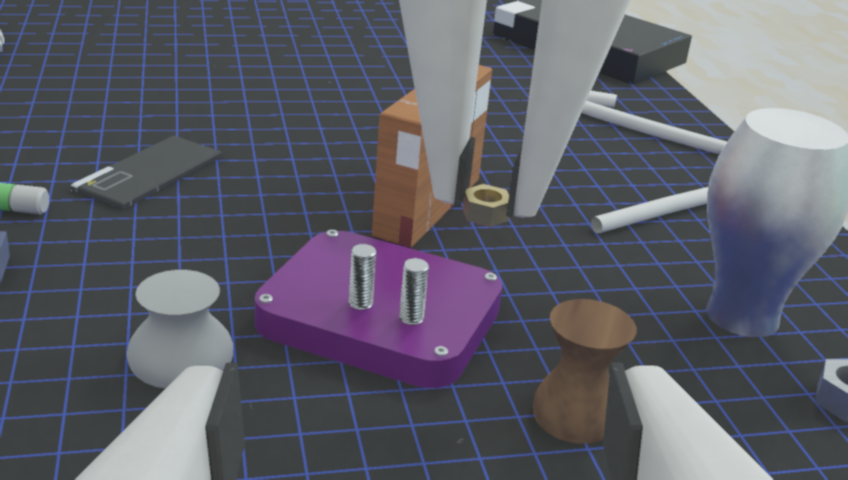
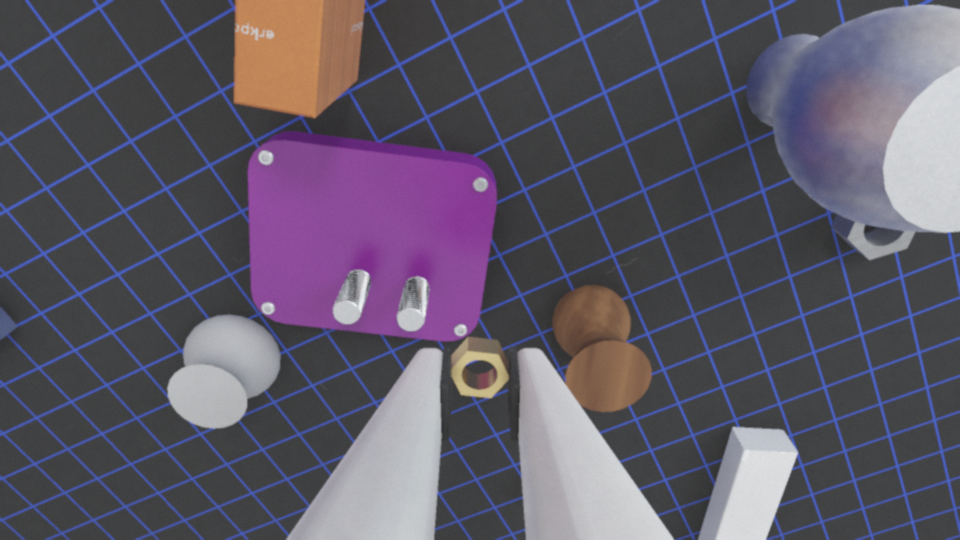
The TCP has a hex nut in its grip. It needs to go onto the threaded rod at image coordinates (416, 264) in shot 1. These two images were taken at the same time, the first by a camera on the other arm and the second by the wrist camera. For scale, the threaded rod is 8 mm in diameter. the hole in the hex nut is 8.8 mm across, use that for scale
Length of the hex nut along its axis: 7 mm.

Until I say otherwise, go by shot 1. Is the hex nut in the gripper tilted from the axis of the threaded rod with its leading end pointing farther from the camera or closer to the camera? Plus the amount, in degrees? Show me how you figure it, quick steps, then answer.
Leading end at [485, 215]
10 mm back along its center line: [489, 185]
If it were straight, that would be at [489, 185]
The difference has a component of 0.0 px farther from the camera
At about 1.5 px/mm, that's 0.0 / 1.5 = 0.0 mm
Its rear end leans asin(0.0 / 10) = 0° that way
Answer: 0°
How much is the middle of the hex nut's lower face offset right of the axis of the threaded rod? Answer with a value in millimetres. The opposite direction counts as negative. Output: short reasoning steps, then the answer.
Leading end at [485, 215], threaded rod at [416, 264]
Gap along the axis ≈ 21.3 mm
Pushed straight on, it lands at [477, 275]
Its miss has a component of 62.1 px right
Scale that way ≈ 3.2 px/mm
Offset = 62.1 / 3.2 = 19.4 mm
Answer: 19.4
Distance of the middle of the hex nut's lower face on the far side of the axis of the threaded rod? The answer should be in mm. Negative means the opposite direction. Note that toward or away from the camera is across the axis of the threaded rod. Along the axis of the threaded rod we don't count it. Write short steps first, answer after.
Shot 1: leading end at [485, 215], threaded rod at [416, 264]
Shot 2: leading end at [479, 359], threaded rod at [410, 320]
Let g be the gap along the axis, d the offset away from shot 1's camera, and s the offset to the right in shot 1
s ≈ 19.4 mm
In shot 1 it looks 16.7 mm out along the axis: 0.86 g + 0.52 d - 0.02 s = 16.7
In shot 2 it looks 6.4 mm out along the axis: 0.51 g - 0.8 d - 0.32 s = 6.4
Solving: g = 21.2 mm, d = -2.2 mm
Answer: -2.2
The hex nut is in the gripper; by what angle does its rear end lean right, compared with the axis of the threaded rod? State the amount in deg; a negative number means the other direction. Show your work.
Leading end at [485, 215]
10 mm back along its center line: [489, 185]
If it were straight, that would be at [489, 185]
The difference has a component of 0.0 px left
At about 3.38 px/mm, that's 0.0 / 3.38 = 0.0 mm
Its rear end leans asin(0.0 / 10) = 0° that way
Answer: 0
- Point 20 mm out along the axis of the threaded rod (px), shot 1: [421, 208]
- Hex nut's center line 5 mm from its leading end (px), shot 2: [479, 370]
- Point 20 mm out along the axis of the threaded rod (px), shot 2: [402, 359]
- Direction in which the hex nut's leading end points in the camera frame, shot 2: [0.00, -0.43, 0.90]
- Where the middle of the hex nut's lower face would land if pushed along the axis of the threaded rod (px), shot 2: [479, 317]
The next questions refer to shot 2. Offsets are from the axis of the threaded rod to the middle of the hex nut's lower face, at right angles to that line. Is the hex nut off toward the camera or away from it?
toward
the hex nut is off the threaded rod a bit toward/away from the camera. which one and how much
toward, 3.1 mm
